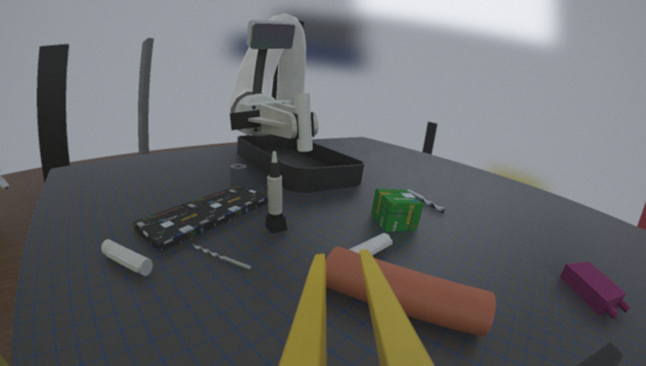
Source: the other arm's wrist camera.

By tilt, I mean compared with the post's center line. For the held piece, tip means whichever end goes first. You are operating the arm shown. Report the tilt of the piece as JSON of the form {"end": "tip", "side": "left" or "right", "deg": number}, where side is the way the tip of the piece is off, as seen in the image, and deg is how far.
{"end": "tip", "side": "right", "deg": 5}
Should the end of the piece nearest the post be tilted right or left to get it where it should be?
left
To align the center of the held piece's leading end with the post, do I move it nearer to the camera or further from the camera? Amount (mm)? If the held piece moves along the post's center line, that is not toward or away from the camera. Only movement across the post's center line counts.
Unclear from this view: somewhere between 14.0 mm nearer and 1.0 mm nearer. A closer look or another angle would help.
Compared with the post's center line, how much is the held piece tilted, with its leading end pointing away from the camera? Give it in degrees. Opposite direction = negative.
-2
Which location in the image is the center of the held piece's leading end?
(305, 150)
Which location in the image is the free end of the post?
(274, 151)
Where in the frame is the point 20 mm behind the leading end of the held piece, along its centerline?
(303, 124)
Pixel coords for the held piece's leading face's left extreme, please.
(297, 150)
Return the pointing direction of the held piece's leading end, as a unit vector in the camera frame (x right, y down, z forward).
[0.04, 0.94, 0.33]
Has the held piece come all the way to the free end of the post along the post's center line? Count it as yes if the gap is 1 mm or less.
Yes
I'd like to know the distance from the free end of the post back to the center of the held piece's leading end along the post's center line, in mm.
0.7
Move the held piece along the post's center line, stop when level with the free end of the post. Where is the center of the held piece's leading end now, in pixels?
(305, 150)
